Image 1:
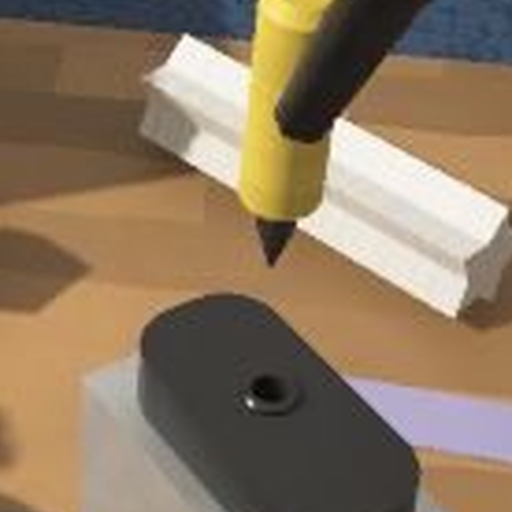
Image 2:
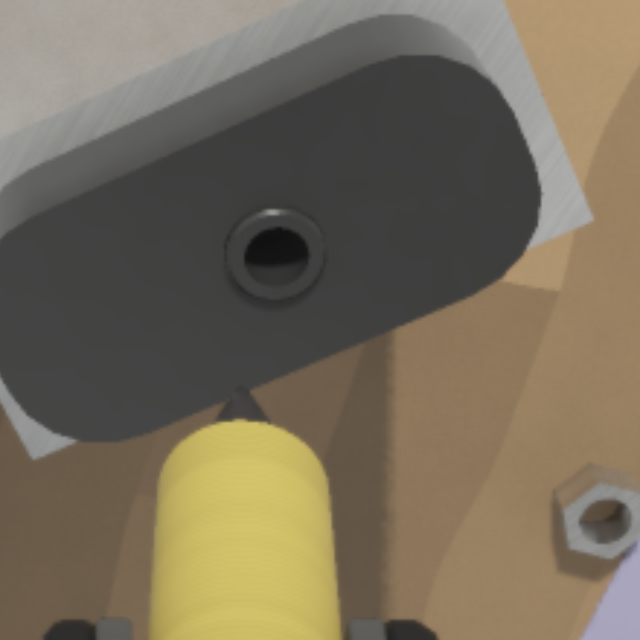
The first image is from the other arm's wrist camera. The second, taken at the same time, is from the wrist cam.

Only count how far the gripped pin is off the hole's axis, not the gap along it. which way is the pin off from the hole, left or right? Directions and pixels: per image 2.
left

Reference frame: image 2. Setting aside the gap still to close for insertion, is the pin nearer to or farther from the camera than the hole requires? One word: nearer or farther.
nearer

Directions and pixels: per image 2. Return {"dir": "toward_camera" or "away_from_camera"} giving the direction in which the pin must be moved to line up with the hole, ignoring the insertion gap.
{"dir": "away_from_camera"}

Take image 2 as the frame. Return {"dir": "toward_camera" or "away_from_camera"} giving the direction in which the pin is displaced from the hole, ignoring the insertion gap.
{"dir": "toward_camera"}

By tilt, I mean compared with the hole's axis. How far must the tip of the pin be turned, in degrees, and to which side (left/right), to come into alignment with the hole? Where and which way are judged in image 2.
5.9 degrees, left

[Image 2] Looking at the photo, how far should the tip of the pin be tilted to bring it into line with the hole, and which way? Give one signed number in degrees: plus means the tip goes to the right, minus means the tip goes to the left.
-5.9°

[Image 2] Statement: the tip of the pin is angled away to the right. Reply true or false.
true
